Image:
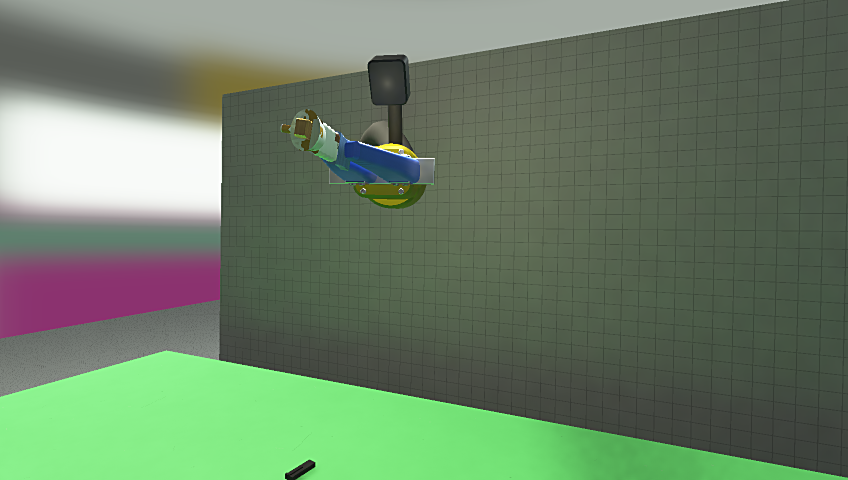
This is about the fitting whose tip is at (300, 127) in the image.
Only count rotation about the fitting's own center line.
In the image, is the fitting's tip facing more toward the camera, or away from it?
toward

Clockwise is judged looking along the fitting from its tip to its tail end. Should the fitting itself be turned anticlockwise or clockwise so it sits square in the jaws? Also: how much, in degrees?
9.7° anticlockwise

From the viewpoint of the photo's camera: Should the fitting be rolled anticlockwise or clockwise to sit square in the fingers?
anticlockwise

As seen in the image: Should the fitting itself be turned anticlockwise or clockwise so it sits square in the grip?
anticlockwise
